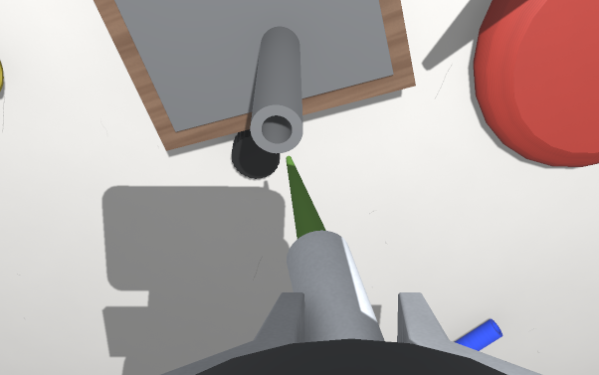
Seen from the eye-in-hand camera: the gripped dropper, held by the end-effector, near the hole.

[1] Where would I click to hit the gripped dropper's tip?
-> x=288, y=158
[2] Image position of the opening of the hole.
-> x=276, y=129
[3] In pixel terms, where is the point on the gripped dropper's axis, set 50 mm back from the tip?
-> x=315, y=246
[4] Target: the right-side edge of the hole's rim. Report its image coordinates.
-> x=292, y=130
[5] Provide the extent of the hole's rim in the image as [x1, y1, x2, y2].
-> [261, 115, 292, 143]
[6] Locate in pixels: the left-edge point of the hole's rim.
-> x=261, y=129
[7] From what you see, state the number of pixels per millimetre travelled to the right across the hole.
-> 3.2
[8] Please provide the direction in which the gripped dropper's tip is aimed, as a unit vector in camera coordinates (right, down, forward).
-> [-0.22, -0.58, 0.79]
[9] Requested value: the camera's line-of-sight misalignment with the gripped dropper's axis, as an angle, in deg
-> 27.7°
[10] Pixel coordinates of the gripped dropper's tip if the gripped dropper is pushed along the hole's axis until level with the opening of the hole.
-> x=288, y=156
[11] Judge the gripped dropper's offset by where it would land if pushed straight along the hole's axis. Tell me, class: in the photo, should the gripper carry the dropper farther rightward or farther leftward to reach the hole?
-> It should carry it farther leftward.
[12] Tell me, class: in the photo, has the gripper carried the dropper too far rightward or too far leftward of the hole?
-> It has carried it too far rightward.
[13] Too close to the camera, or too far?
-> Too far.
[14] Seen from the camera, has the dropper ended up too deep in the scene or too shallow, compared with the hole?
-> Too deep
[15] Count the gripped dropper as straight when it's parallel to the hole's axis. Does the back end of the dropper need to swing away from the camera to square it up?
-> Yes
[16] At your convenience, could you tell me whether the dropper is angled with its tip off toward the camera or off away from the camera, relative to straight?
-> Away
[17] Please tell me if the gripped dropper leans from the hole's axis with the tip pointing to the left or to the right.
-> Left
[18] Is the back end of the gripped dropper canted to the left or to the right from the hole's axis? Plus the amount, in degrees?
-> Right, 7.9°
